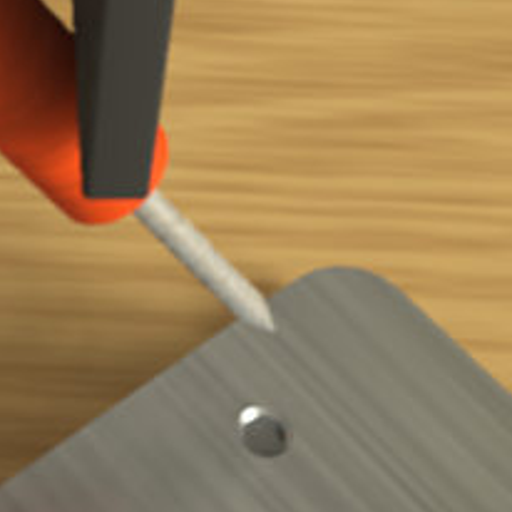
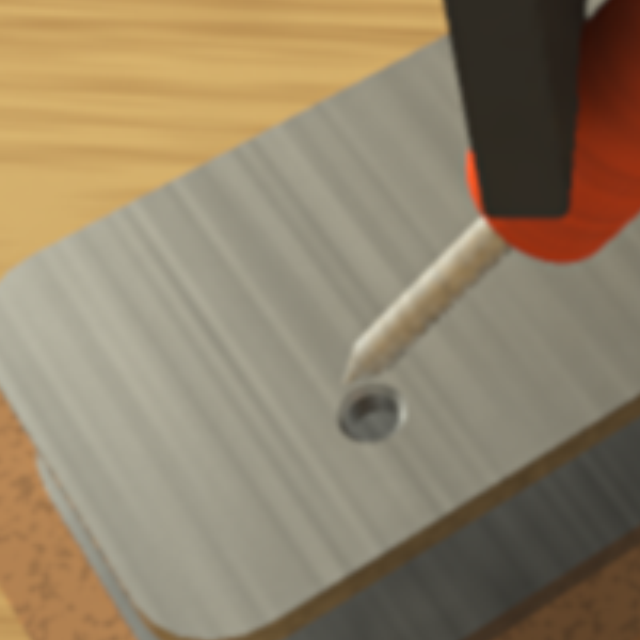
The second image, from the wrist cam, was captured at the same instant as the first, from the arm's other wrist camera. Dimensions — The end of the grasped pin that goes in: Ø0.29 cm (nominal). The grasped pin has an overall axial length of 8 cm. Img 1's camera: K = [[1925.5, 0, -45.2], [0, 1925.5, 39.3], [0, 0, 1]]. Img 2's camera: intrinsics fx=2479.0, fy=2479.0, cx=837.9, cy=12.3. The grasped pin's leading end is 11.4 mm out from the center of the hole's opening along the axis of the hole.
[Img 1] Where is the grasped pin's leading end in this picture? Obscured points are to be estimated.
(272, 329)
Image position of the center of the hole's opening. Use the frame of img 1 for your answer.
(265, 431)
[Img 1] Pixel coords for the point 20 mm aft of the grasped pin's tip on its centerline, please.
(166, 223)
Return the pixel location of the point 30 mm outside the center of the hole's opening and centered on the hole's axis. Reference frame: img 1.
(307, 257)
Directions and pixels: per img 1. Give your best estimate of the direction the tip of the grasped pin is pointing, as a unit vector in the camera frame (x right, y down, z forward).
[0.56, 0.55, 0.62]
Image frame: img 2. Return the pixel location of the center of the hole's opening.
(372, 413)
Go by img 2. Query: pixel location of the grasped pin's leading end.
(345, 382)
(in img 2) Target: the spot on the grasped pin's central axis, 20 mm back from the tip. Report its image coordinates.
(474, 255)
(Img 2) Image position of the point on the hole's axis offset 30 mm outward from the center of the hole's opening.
(310, 178)
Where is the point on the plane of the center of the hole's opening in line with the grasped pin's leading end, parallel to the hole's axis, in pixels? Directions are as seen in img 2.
(367, 463)
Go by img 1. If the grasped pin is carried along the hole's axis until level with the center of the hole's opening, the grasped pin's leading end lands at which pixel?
(258, 391)
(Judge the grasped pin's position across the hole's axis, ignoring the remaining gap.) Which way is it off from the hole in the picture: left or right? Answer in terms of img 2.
Left
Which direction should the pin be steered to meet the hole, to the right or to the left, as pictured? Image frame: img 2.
It should be steered to the right.
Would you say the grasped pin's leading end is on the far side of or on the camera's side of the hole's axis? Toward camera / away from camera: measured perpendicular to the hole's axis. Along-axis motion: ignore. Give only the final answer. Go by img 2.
camera's side
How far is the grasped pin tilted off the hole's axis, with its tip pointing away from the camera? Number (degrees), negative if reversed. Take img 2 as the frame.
13.8
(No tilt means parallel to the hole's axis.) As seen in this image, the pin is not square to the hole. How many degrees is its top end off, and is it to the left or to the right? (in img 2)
30.8 degrees, to the right
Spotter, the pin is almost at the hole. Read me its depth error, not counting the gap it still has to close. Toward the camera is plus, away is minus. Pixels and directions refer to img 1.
-4.1 mm
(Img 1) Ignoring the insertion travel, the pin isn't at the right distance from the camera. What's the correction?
Bring it closer to the camera.
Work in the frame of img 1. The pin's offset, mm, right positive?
-1.5 mm
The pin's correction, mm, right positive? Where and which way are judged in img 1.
1.5 mm
